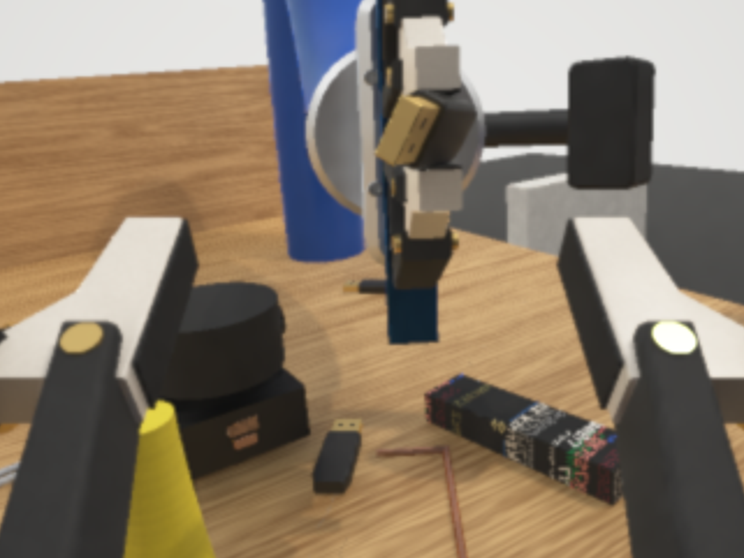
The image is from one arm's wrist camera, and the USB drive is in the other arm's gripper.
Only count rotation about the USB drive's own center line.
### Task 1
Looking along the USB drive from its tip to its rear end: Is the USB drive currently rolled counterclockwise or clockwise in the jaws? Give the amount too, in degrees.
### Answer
29 deg clockwise
